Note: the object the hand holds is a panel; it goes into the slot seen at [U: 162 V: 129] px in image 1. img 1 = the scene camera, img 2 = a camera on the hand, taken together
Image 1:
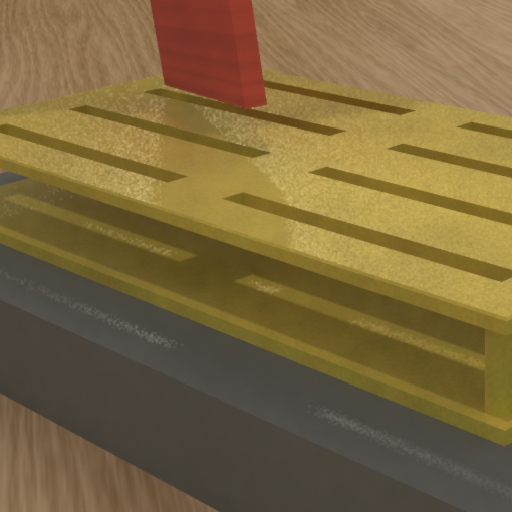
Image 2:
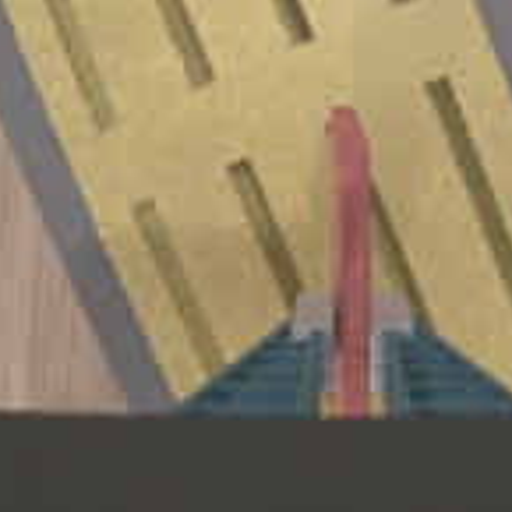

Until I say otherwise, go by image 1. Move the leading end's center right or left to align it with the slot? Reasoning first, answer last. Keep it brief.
Leading end at (210, 94), slot at (162, 129)
Gap along the axis ≈ 6.9 mm
Pushed straight in, it lands at (213, 124)
Its miss has a component of 50.9 px right
Scale that way ≈ 4.36 px/mm
Offset = 50.9 / 4.36 = 11.7 mm
Answer: left

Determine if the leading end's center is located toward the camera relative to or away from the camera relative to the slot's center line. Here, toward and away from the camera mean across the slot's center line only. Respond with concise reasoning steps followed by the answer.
Leading end at (210, 94), slot at (162, 129)
Gap along the axis ≈ 6.9 mm
Pushed straight in, it lands at (213, 124)
Its miss has a component of 1.8 px away from the camera
Scale that way ≈ 1.07 px/mm
Offset = 1.8 / 1.07 = 1.7 mm
Answer: away

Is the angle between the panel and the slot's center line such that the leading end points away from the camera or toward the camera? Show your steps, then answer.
Leading end at (210, 94)
10 mm back along its center line: (203, 50)
If it were straight, that would be at (207, 50)
The difference has a component of 0.9 px away from the camera
At about 0.87 px/mm, that's 0.9 / 0.87 = 1.0 mm
Its tail end leans asin(1.0 / 10) = 6° that way, so its leading end points toward the camera
Answer: toward

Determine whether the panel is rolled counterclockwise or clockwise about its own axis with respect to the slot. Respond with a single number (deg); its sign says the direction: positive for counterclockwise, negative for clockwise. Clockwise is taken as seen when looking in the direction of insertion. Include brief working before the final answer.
Across its leading end, its midline runs from (201, 96) to (220, 92)
Matched to the slot, that would run from (202, 96) to (218, 92)
So it's rolled about 22° clockwise
Answer: -22

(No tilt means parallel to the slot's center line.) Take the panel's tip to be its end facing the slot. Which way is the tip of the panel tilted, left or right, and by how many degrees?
Right, 4 degrees

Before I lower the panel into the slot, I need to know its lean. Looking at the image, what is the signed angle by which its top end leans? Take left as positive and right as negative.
4°
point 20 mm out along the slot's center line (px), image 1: (153, 41)
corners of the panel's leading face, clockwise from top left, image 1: (164, 85), (182, 82), (267, 105), (245, 109)
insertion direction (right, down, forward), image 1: [0.04, 0.90, 0.43]
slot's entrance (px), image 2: (397, 270)
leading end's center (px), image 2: (343, 271)
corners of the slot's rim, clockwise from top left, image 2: (323, 124), (347, 114), (467, 407), (444, 416)
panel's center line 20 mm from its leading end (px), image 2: (347, 305)
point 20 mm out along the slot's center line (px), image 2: (403, 290)
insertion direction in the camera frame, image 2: [-0.02, -0.17, 0.98]
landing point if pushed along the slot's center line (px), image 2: (343, 264)
